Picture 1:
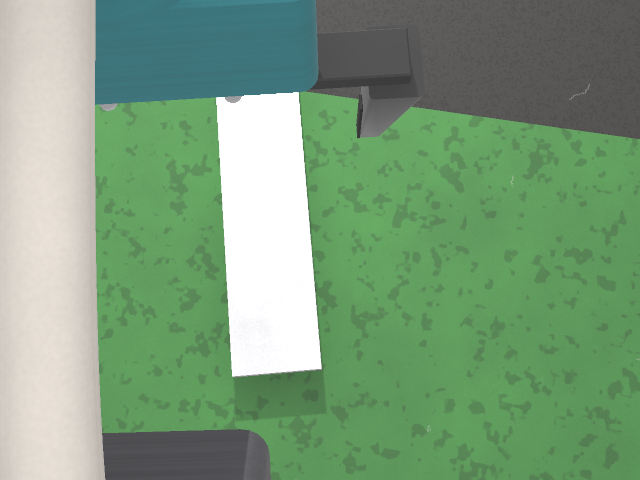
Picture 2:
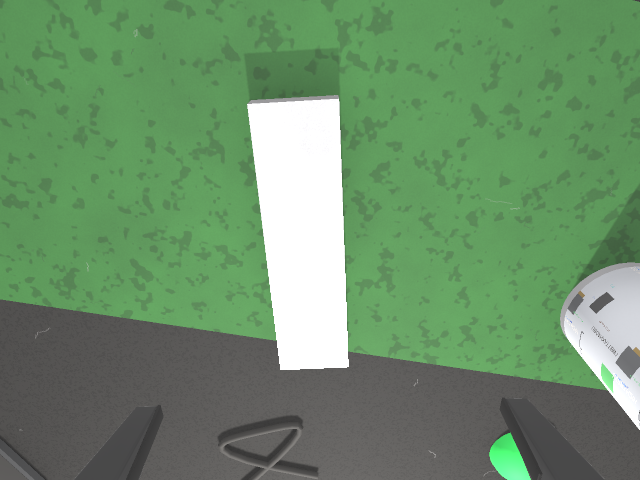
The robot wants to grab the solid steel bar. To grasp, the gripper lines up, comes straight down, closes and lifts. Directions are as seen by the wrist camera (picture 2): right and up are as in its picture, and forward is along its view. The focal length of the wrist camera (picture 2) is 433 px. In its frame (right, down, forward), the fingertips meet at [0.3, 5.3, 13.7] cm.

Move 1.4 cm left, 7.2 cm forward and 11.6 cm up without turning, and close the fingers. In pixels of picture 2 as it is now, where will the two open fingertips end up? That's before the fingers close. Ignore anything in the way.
[187, 111] and [408, 104]

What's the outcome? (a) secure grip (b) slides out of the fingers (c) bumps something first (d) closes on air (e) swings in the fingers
e

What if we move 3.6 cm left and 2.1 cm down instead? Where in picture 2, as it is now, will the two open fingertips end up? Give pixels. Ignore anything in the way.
[49, 477] and [386, 471]

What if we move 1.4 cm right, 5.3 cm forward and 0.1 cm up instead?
[238, 360] and [483, 355]

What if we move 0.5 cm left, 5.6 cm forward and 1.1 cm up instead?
[195, 337] and [435, 331]

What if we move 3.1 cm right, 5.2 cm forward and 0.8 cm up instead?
[275, 345] and [521, 340]

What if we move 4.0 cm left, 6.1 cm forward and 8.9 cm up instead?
[124, 163] and [357, 157]

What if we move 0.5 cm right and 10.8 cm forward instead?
[240, 335] and [428, 330]

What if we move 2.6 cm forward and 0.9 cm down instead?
[187, 408] and [472, 402]

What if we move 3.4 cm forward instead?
[193, 377] and [464, 370]
